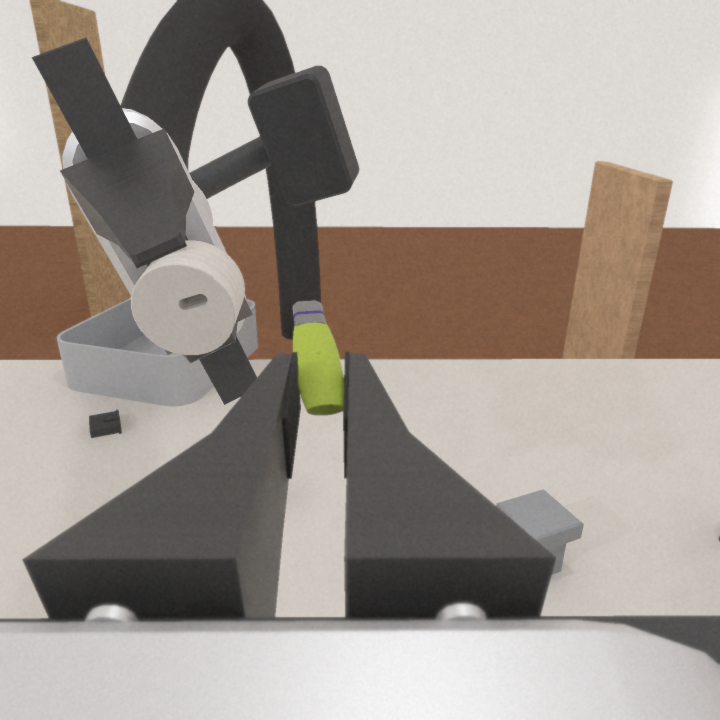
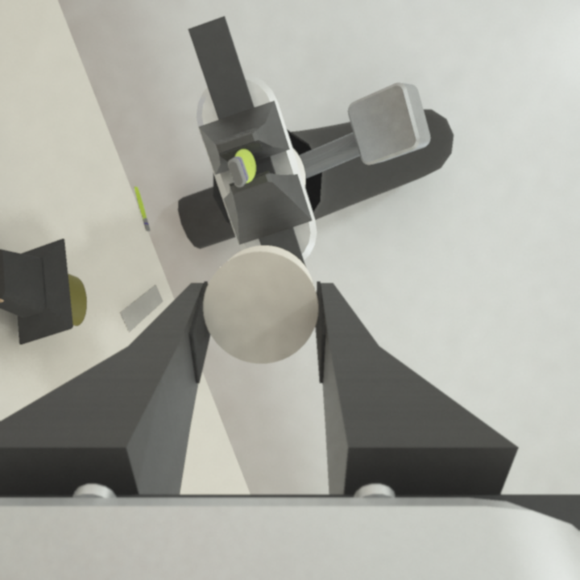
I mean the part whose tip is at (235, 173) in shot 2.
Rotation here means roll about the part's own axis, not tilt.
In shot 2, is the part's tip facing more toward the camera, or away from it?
Toward
